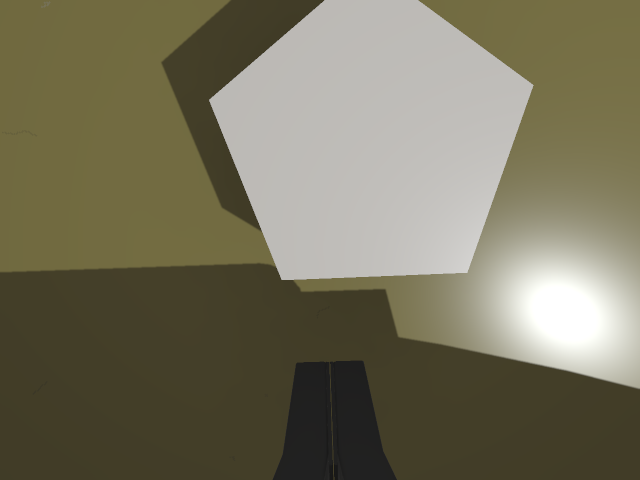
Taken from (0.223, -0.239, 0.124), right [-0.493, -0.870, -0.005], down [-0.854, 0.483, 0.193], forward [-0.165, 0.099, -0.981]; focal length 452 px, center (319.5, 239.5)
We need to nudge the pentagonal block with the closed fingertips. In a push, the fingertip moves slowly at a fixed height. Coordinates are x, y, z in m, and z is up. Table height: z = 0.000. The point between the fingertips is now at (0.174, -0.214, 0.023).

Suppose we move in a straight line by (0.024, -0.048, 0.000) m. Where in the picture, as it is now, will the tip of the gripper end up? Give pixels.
(465, 200)

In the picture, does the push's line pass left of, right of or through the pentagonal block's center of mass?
Right of it

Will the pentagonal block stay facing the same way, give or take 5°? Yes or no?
No
